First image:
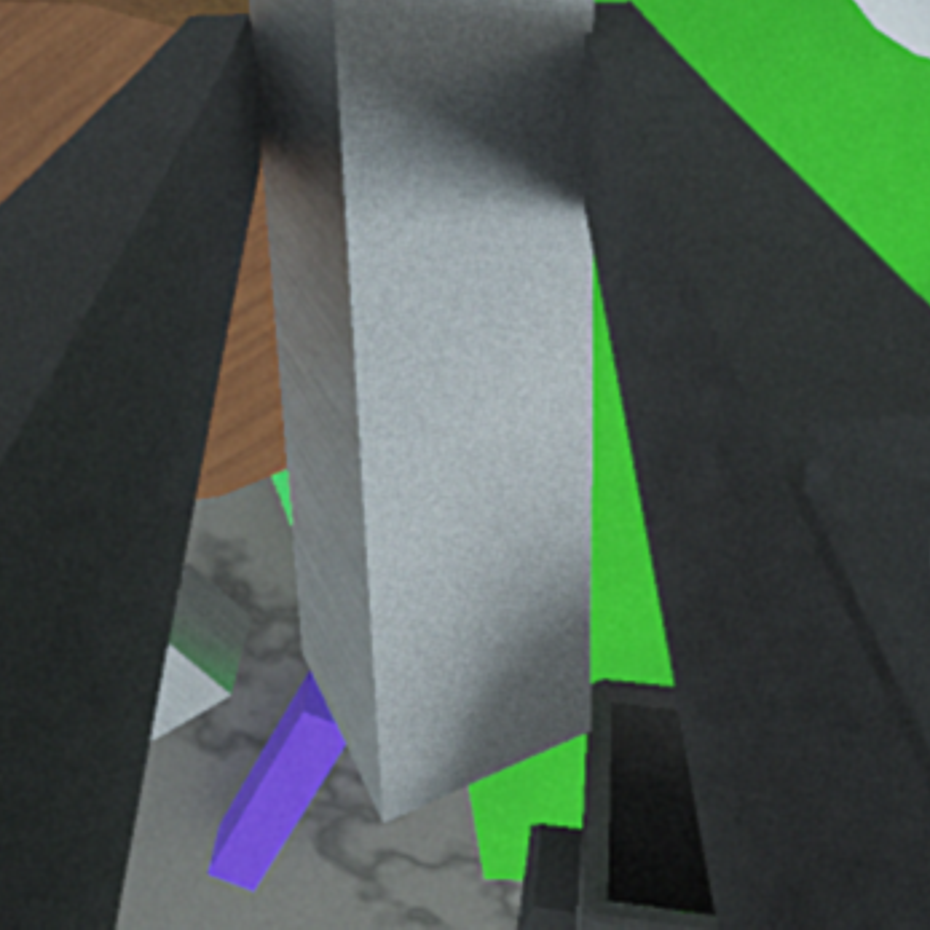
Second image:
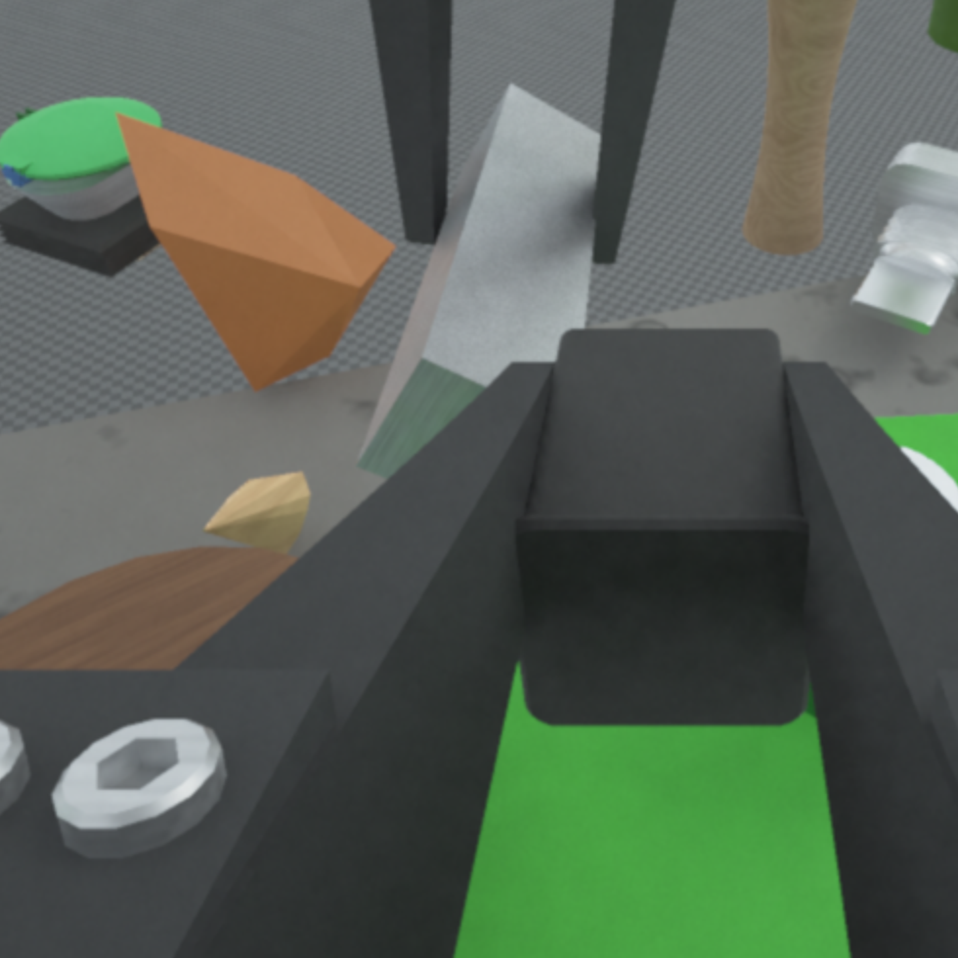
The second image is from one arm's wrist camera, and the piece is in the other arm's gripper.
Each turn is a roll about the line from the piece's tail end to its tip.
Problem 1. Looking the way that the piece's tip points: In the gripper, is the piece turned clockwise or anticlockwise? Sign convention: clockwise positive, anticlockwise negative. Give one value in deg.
-25
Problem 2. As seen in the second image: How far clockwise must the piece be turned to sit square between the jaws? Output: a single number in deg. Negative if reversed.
-25
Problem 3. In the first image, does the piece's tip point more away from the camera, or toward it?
away
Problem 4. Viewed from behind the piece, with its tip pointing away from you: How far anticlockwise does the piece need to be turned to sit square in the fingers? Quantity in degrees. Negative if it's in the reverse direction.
-25
